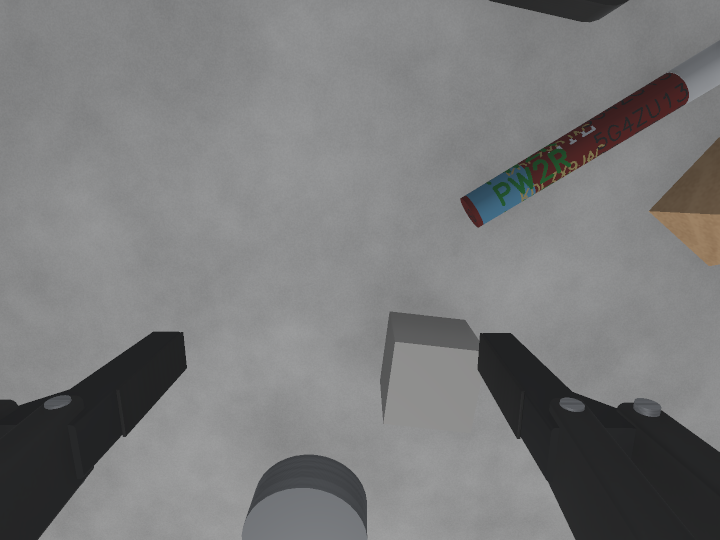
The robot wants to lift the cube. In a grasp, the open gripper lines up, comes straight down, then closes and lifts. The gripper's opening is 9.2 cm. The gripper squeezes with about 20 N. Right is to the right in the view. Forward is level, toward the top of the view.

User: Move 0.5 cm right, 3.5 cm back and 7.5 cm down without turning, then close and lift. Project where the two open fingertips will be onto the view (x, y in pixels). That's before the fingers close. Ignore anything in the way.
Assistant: [263, 352] and [444, 352]

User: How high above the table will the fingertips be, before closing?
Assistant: 0.6 cm

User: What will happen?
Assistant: A finger hits the cube on the way in.

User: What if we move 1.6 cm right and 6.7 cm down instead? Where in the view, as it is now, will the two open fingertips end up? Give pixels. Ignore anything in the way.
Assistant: [278, 290] and [474, 291]

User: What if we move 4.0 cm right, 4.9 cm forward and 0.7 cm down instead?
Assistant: [309, 191] and [615, 191]

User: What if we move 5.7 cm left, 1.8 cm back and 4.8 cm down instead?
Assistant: [104, 342] and [314, 343]

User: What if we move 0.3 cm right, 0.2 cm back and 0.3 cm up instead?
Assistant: [191, 360] and [491, 361]

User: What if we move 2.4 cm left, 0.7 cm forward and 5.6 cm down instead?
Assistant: [181, 282] and [389, 282]

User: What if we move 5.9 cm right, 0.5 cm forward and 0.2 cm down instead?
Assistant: [374, 332] and [667, 333]

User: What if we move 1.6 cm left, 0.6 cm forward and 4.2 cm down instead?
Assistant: [187, 293] and [413, 294]
